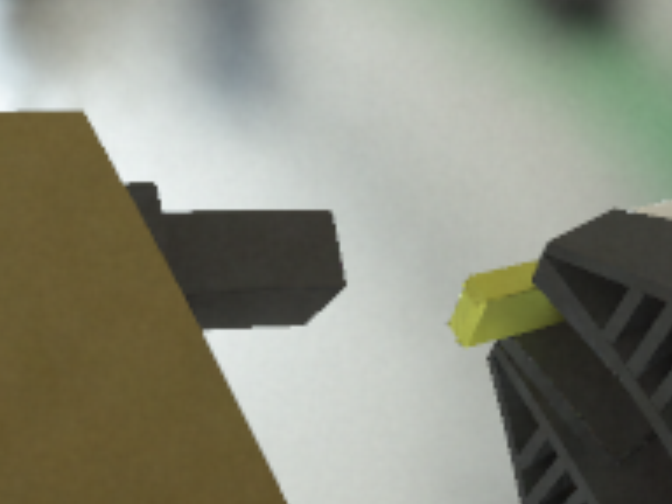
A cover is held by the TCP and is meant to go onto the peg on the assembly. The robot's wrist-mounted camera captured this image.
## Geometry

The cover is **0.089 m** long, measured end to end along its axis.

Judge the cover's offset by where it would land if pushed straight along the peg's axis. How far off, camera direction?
4.8 mm too far from the camera.
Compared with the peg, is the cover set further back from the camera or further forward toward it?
Further back
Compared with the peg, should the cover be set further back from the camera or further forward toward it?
Further forward
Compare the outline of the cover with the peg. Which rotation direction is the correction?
Counterclockwise
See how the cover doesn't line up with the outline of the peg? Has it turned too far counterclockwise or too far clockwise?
clockwise
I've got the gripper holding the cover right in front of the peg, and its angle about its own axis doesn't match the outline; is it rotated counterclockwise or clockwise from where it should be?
It's rotated 23.2° clockwise from where it should be.
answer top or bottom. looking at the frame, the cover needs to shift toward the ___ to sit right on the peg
bottom
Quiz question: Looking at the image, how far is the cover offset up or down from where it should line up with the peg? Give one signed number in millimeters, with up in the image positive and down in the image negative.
+7.4 mm
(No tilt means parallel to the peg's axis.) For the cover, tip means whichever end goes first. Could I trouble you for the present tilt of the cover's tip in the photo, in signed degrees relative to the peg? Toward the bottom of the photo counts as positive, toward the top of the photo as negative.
+8.6°
